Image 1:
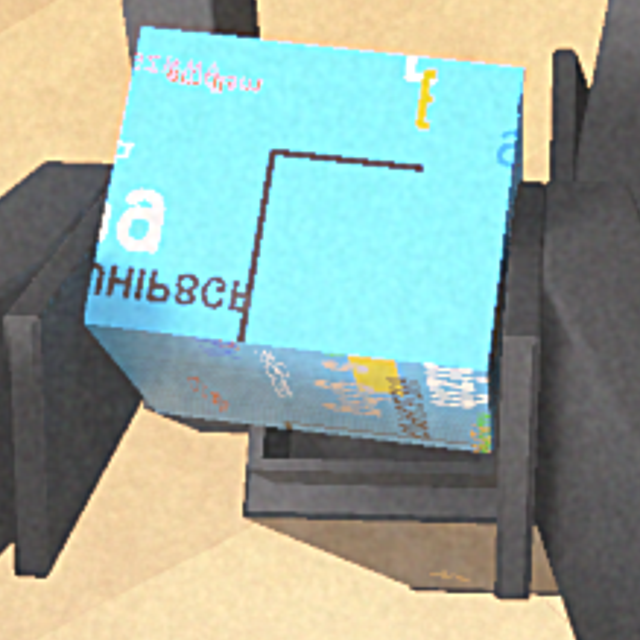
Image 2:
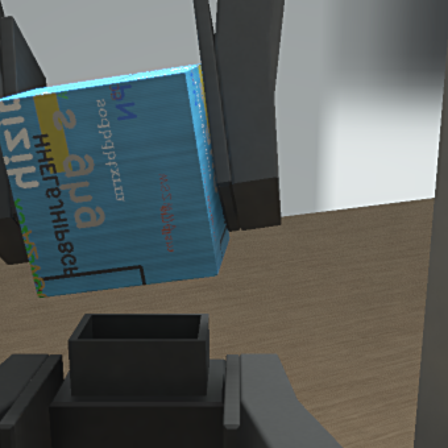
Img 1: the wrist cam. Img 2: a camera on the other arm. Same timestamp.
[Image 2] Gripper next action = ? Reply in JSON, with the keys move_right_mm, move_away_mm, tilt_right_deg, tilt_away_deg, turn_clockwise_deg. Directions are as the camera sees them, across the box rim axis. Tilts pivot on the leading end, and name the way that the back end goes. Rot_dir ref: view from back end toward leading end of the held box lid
{"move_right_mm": 0.0, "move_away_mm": 4.3, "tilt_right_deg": 9, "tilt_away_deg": 2, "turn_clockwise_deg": -4}
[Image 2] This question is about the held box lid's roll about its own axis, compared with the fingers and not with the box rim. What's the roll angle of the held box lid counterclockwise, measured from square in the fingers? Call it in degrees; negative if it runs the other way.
-4
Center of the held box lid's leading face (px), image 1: (343, 303)
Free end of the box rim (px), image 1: (374, 377)
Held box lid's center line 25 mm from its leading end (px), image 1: (314, 213)
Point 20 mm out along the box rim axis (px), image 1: (321, 331)
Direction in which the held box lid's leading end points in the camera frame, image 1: [0.03, 0.35, 0.94]
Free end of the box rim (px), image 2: (142, 326)
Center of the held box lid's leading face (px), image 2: (140, 267)
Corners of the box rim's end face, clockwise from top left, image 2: (85, 313), (208, 313), (205, 340), (67, 340)
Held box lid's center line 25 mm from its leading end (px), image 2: (109, 113)
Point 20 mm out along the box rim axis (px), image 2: (137, 211)
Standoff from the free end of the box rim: 11.5 mm
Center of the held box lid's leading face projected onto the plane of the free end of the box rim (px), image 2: (142, 333)
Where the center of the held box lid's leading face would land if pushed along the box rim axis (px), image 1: (372, 331)
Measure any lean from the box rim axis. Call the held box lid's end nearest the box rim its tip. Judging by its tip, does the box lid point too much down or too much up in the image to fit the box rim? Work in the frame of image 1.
down
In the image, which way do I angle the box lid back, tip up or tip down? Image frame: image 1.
Tip up
